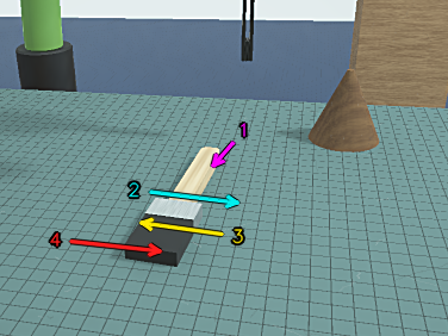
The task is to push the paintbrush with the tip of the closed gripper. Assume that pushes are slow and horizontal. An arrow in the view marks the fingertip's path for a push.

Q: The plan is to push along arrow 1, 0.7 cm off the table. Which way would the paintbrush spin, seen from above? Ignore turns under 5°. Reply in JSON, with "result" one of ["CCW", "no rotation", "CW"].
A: {"result": "no rotation"}
